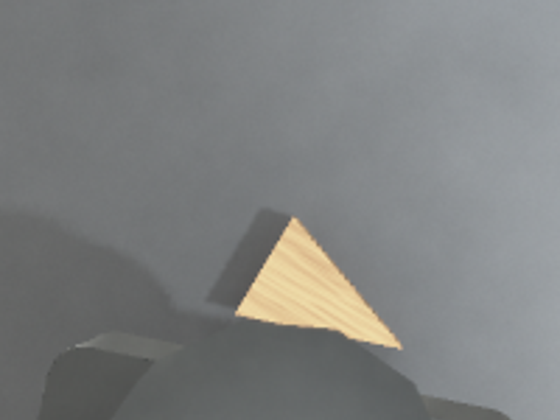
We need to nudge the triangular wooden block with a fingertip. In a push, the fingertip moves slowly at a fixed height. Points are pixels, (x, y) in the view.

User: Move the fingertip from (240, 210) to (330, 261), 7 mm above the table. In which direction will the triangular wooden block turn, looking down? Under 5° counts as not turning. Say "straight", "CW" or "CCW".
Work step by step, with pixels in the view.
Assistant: In the view, it goes mostly right.
The center of mass is at (311, 291).
The push's line passes above the center of mass.
Pushing right, above the center of mass, turns it clockwise.
Answer: CW
